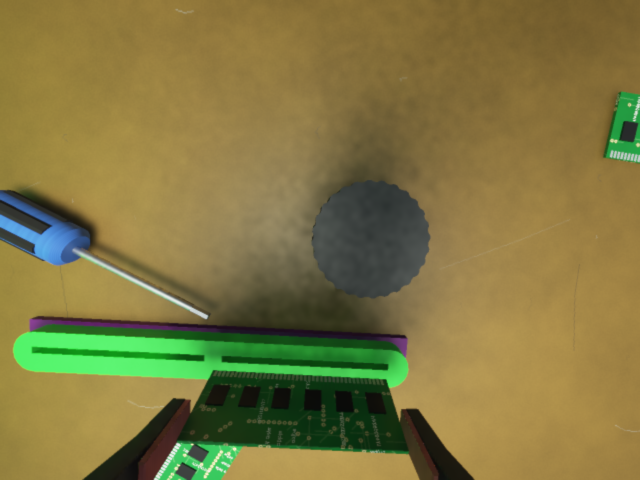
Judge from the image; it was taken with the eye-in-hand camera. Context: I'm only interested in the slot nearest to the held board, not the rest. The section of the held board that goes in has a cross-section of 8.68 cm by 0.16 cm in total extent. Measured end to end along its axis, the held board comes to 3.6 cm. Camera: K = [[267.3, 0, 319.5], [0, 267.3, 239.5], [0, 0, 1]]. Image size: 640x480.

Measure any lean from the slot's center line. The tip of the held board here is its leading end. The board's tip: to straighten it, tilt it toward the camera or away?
Away, by 11°.

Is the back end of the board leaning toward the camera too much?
No

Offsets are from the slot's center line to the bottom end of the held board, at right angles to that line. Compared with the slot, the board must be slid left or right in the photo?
Right

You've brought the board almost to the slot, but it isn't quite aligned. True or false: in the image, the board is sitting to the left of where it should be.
True

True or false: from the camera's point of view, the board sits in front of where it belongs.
False

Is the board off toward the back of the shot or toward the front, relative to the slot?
Toward the back

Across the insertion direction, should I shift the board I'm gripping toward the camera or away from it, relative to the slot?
I should shift it toward the camera.
